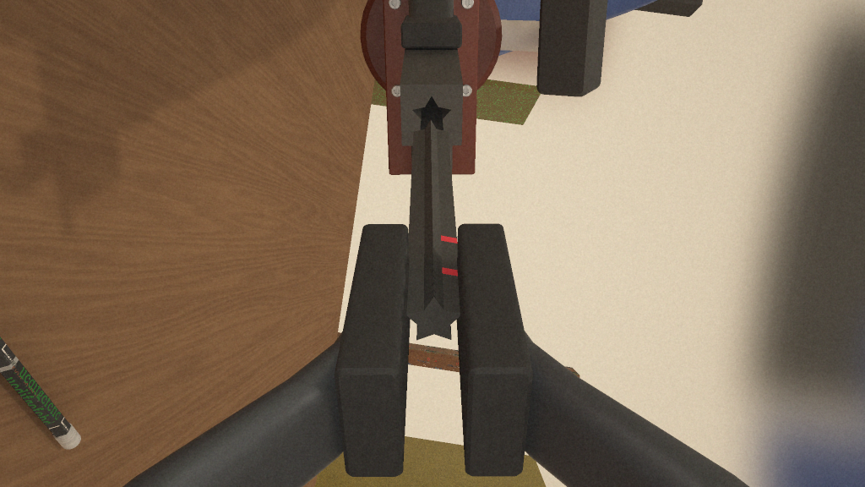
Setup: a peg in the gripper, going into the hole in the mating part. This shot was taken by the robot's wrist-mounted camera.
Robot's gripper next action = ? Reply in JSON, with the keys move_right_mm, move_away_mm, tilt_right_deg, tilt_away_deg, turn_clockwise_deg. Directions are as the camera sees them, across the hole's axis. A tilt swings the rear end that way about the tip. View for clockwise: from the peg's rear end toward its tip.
{"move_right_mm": 0.3, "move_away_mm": 0.0, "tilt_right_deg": 0, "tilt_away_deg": 0, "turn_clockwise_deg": 0}
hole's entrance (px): (431, 115)
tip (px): (430, 136)
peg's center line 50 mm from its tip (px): (432, 255)
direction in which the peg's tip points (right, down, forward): [-0.01, -0.52, 0.85]
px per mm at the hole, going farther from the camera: 3.9
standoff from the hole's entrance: 13.9 mm
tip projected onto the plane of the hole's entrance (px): (430, 116)
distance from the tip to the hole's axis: 0.3 mm
